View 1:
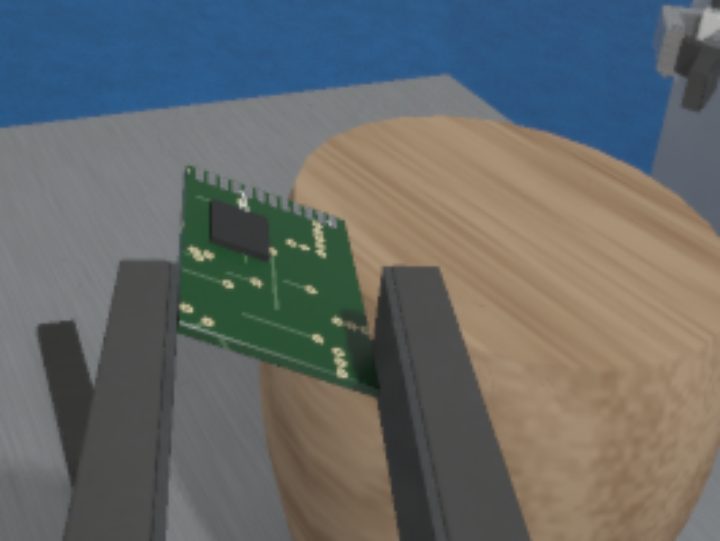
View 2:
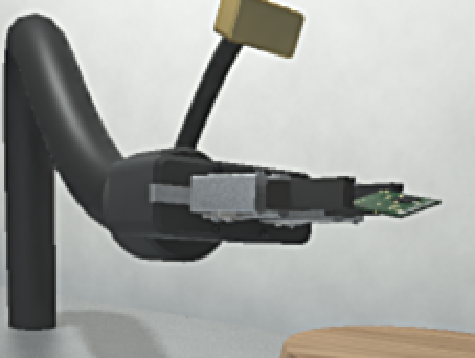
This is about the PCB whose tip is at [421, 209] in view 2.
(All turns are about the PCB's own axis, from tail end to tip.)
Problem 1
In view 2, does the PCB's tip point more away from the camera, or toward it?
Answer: Toward

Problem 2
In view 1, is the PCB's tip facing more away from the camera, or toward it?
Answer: Away

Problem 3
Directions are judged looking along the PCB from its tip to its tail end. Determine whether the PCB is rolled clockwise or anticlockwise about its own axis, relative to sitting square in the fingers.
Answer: Anticlockwise
